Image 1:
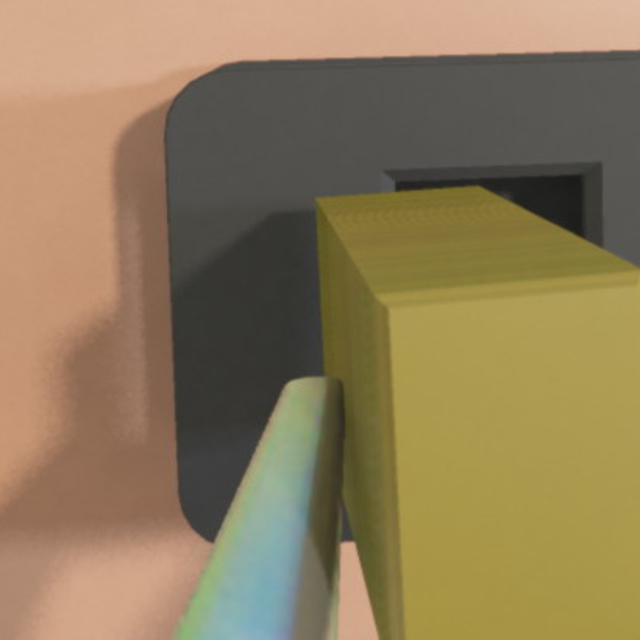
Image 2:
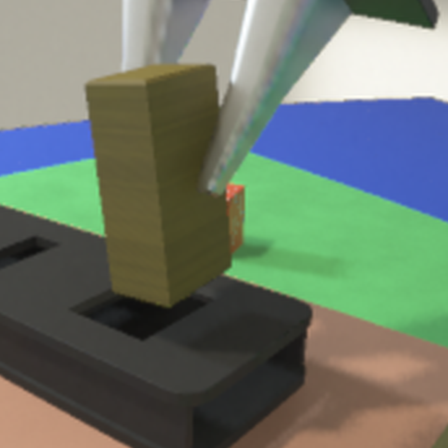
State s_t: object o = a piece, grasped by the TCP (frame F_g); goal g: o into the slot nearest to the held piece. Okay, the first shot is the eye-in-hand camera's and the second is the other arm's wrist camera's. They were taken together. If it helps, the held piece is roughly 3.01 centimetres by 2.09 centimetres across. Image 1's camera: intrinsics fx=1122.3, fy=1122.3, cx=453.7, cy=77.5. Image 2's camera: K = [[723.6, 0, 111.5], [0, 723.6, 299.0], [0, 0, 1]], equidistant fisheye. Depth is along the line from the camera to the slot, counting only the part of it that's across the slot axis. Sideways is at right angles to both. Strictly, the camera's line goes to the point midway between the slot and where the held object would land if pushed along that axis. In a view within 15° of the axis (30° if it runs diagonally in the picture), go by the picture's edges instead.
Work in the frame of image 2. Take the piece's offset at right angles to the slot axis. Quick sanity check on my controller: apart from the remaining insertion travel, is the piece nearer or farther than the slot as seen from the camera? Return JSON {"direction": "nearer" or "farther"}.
{"direction": "nearer"}
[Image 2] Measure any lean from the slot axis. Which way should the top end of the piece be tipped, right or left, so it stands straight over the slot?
It should be tipped right.
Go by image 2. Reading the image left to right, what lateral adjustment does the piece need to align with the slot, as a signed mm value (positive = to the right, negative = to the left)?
-7.9 mm
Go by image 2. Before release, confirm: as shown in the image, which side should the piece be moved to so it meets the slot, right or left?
Left
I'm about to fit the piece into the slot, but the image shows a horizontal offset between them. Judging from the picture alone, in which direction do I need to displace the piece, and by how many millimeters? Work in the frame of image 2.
Left, 7.9 mm.
